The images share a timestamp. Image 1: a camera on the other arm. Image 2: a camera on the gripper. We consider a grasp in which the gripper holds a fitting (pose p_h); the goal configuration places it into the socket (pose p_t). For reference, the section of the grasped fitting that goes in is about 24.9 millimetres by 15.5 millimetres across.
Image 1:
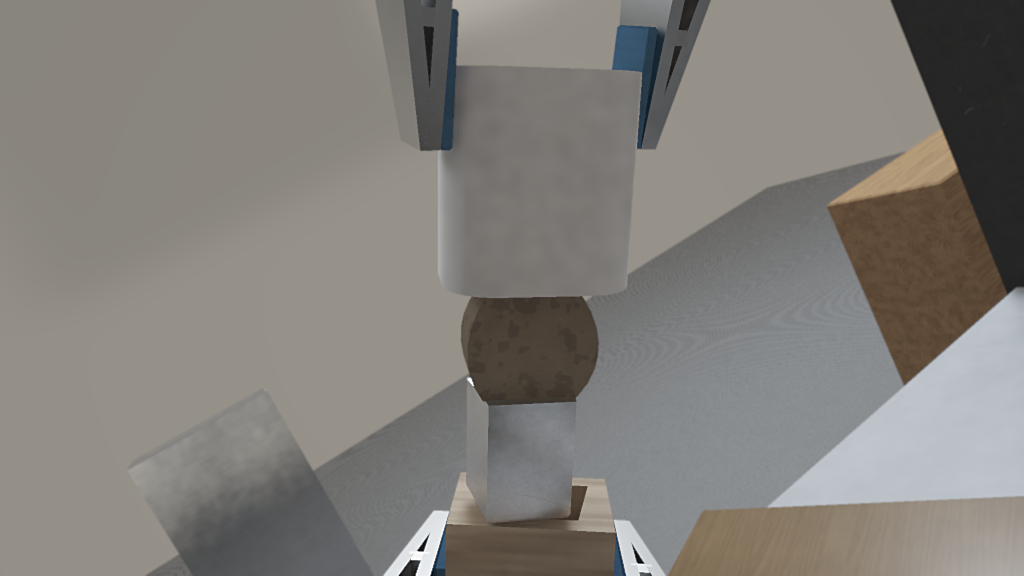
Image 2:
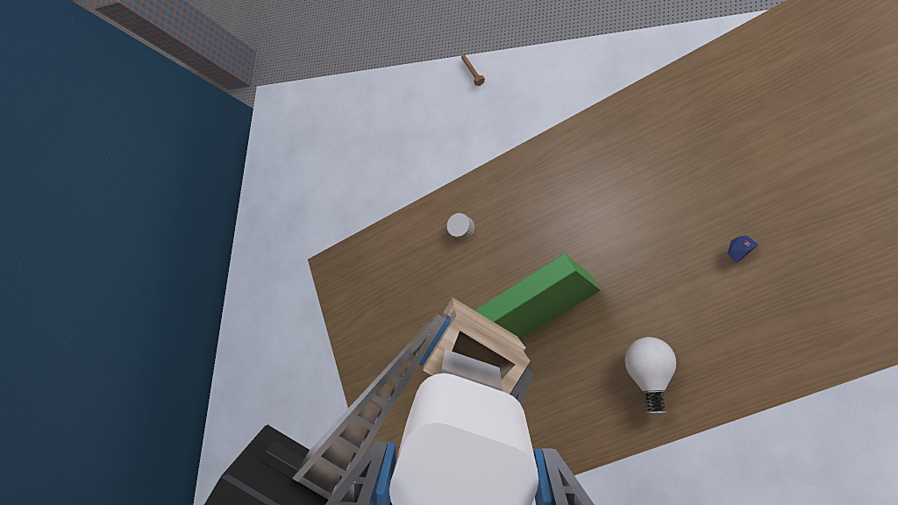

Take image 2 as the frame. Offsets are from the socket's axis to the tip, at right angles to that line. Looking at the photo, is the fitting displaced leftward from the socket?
Yes
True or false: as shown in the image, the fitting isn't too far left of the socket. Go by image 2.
False
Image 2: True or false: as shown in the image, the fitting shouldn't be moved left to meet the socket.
True
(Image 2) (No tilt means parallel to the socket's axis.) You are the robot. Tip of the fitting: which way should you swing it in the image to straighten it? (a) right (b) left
b
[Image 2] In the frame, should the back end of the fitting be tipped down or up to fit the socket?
up
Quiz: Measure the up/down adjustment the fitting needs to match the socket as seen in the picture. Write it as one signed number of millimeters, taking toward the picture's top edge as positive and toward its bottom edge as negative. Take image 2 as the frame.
+3.3 mm
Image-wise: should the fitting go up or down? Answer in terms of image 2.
Up
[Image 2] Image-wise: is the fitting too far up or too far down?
Too far down
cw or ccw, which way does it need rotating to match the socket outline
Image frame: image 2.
cw
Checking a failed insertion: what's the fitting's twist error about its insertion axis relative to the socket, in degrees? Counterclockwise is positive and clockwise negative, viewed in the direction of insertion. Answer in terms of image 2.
12.7°
